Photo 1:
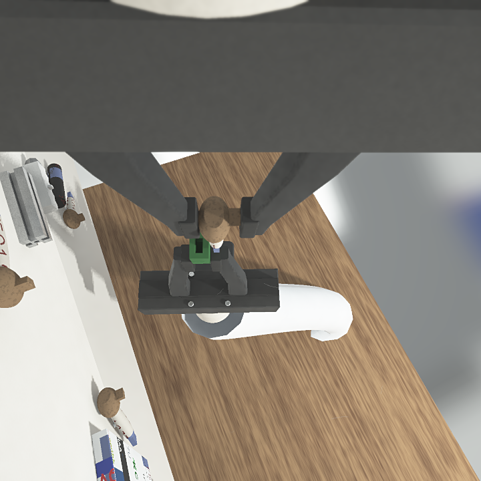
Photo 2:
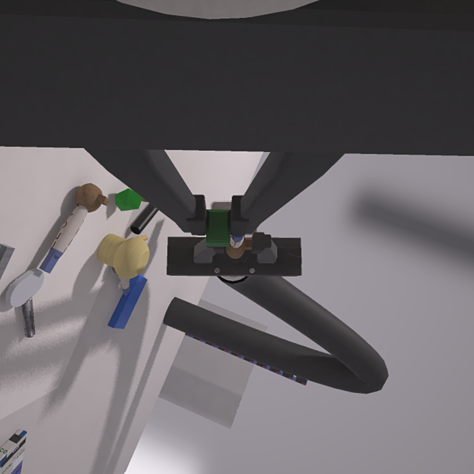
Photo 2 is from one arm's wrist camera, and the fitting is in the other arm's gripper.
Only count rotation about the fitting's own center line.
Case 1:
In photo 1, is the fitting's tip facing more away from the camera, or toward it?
away
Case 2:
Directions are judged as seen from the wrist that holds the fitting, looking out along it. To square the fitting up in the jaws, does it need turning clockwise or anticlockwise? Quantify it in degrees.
0 degrees
